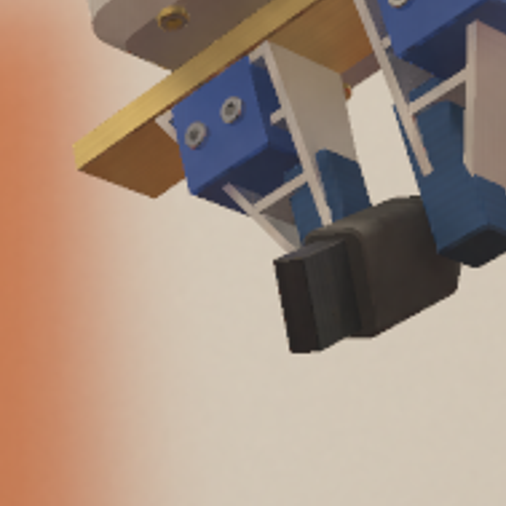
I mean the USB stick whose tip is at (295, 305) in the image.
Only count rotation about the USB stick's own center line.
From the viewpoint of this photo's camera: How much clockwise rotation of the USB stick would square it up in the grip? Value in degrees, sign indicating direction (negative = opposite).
-22.9
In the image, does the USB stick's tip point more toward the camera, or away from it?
Toward
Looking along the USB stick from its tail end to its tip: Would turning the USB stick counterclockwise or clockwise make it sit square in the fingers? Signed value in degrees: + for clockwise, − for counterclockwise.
+22.9
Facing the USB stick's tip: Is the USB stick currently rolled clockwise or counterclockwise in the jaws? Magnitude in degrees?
Clockwise, 22.9 degrees
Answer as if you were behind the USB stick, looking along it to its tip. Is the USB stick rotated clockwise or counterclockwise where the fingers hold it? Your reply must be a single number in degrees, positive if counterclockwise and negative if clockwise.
+22.9
